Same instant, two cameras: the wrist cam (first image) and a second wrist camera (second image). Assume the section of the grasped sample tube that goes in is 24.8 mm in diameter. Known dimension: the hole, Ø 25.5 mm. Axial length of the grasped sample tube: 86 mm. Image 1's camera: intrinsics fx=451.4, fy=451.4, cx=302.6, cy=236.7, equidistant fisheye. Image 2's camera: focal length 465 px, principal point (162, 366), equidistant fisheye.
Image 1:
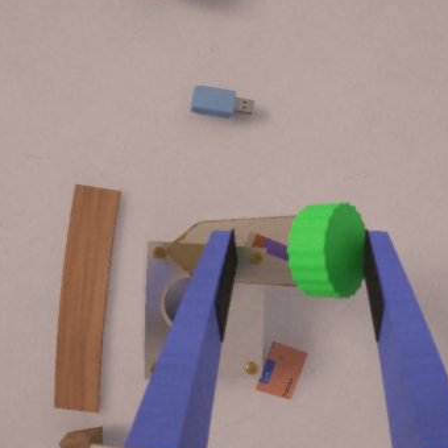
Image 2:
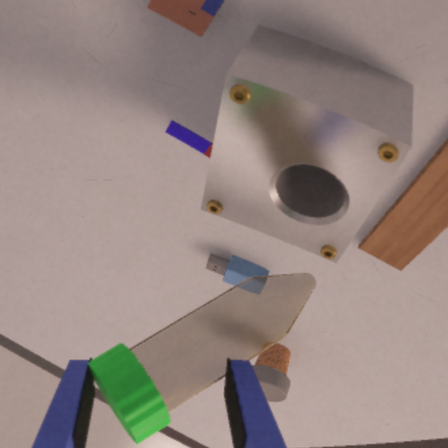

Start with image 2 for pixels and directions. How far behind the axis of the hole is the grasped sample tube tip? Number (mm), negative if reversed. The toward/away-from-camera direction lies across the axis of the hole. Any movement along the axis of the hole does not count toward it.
26.0
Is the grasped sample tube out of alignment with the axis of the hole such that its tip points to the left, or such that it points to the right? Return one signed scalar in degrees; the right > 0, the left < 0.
34.2
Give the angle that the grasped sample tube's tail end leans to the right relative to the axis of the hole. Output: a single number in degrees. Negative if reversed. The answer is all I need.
-34.2
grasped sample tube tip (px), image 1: (170, 251)
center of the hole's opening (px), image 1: (190, 304)
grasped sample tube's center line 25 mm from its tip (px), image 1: (210, 251)
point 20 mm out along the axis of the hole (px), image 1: (197, 309)
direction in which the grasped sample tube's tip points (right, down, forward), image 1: [-0.84, 0.03, 0.55]
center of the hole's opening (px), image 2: (308, 195)
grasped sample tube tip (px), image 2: (310, 280)
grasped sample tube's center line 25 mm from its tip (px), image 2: (260, 311)
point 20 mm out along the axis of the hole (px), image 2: (296, 235)
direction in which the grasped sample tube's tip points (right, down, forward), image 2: [0.83, -0.52, 0.20]
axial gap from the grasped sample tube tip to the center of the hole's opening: 16.7 mm
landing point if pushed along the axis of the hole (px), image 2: (319, 247)
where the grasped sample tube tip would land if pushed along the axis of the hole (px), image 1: (166, 251)
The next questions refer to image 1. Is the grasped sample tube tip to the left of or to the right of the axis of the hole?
left
